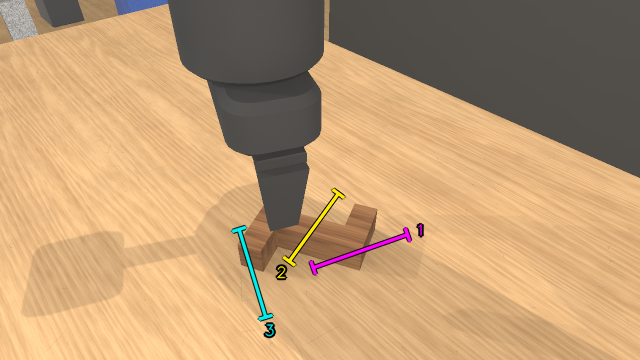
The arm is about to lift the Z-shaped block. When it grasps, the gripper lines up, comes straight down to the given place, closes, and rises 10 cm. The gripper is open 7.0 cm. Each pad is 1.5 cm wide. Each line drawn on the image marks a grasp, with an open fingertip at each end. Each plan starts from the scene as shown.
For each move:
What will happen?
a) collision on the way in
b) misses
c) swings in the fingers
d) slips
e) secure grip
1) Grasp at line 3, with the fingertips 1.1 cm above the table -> d
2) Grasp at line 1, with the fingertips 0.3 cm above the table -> d
